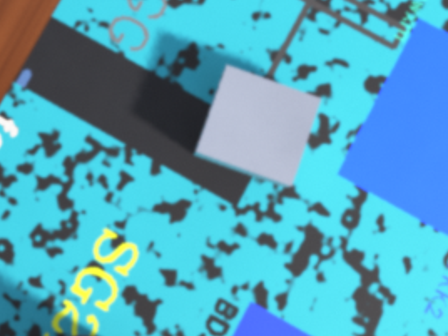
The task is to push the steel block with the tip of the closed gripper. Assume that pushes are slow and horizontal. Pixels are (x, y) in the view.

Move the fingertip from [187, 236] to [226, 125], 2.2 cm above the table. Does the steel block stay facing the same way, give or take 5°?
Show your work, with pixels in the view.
In the view, it goes mostly up.
The center of mass is at [255, 127].
The push's line passes left of the center of mass.
Pushing up, left of the center of mass, turns it clockwise.
Answer: No.
